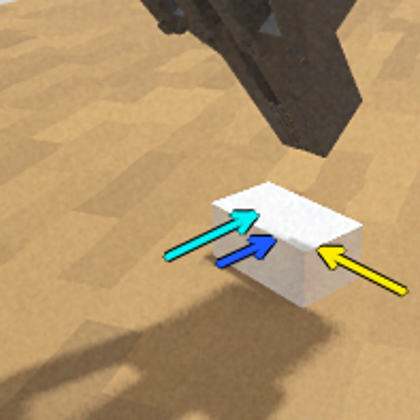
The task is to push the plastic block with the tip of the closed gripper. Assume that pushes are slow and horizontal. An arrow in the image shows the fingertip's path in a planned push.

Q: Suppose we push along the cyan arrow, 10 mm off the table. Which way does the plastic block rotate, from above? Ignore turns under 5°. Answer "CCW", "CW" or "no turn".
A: CW
